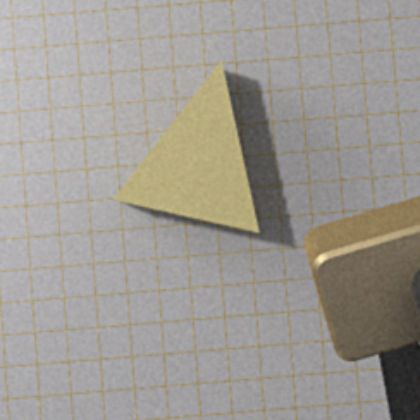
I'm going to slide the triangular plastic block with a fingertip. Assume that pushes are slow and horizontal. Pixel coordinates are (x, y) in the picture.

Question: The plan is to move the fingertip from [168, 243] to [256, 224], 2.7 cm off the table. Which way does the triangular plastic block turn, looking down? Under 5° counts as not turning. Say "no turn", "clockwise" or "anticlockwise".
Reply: anticlockwise
